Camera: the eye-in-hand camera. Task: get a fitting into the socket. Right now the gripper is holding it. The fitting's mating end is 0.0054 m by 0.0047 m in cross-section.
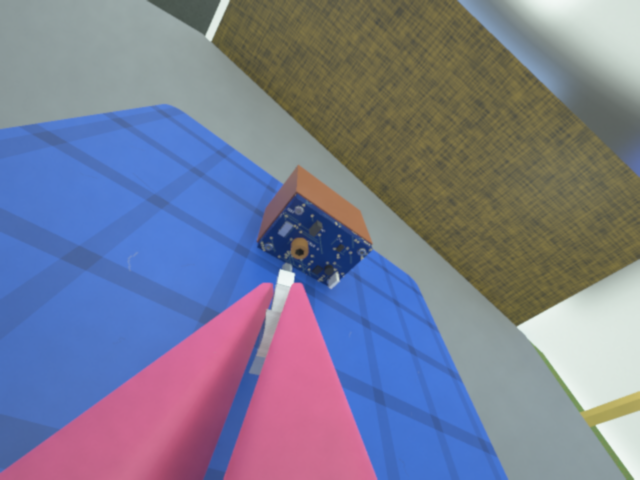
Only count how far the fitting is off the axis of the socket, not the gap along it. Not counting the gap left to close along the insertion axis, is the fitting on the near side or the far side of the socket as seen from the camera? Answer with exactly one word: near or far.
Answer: near

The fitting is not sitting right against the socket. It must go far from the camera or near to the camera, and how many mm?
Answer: Far from the camera, by 3.0 mm.

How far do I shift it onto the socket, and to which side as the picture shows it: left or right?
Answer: 6.7 mm to the right

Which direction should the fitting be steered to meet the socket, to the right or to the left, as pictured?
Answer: It should be steered to the right.

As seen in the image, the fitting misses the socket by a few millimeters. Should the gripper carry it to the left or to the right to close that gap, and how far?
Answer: To the right, 6.7 mm

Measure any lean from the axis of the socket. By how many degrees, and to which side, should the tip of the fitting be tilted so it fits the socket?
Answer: 3° to the left

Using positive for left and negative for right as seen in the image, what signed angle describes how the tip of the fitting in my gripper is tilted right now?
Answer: -3°

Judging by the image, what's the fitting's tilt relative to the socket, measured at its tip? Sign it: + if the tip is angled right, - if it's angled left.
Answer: 3°
